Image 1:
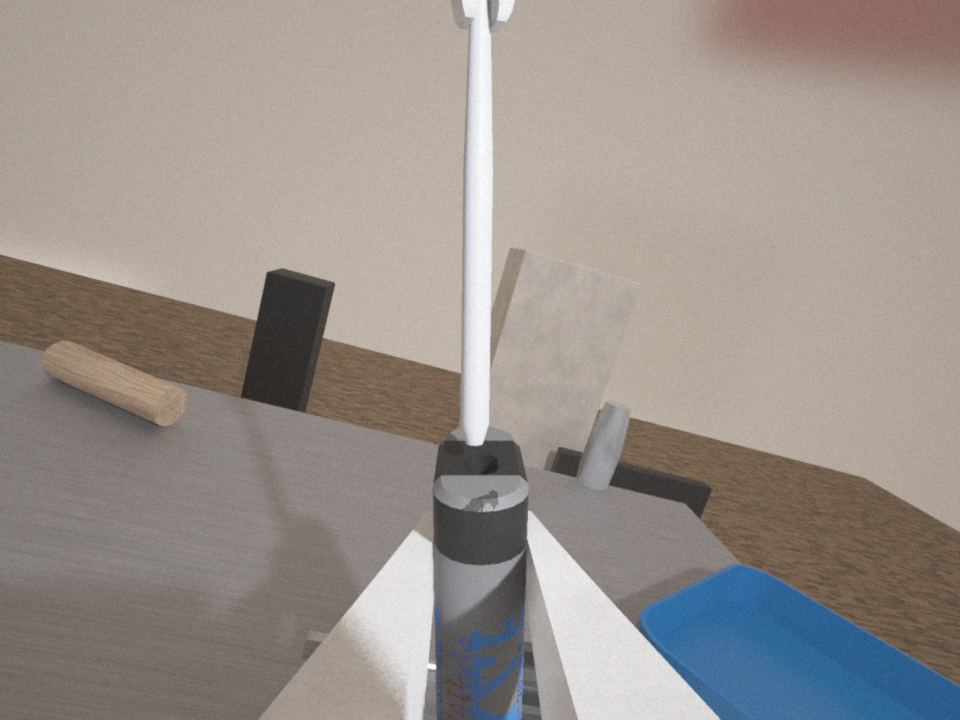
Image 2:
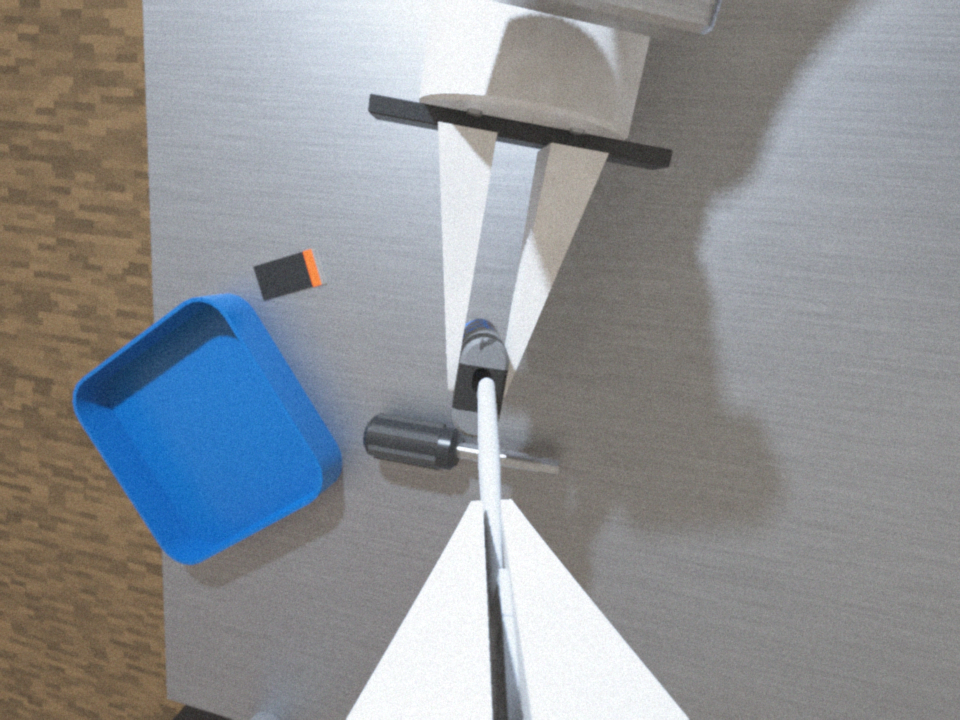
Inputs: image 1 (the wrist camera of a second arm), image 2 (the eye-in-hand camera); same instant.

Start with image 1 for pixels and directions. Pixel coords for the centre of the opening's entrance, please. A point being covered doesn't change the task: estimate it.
[481, 464]

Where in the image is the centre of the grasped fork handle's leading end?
[474, 442]

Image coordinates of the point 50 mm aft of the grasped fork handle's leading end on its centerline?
[477, 177]

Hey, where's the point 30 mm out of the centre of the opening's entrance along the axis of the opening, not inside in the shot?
[482, 311]

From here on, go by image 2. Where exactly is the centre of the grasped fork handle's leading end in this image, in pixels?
[485, 384]

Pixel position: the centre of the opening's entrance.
[481, 380]

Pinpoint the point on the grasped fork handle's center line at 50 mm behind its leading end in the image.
[489, 459]

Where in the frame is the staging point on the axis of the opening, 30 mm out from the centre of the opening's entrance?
[486, 404]

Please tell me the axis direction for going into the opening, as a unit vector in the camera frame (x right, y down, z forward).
[-0.05, -0.20, 0.98]

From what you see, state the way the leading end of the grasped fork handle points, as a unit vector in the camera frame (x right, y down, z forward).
[-0.01, -0.36, 0.93]

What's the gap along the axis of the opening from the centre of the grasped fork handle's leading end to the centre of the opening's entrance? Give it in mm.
4.5 mm

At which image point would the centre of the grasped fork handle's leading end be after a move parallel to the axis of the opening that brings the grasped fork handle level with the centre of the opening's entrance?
[485, 381]

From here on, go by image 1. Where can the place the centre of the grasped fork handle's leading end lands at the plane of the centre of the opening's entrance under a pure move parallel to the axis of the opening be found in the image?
[474, 464]

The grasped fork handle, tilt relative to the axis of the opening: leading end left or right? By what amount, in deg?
0 deg

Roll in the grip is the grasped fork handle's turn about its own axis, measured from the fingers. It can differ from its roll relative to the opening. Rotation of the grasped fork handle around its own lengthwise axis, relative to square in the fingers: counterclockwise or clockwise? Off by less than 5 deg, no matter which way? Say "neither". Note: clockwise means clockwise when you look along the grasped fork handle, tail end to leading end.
Clockwise

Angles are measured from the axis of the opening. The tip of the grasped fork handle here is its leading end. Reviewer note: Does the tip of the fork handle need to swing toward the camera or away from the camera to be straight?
The tip needs to swing 9° away from the camera.

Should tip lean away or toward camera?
away
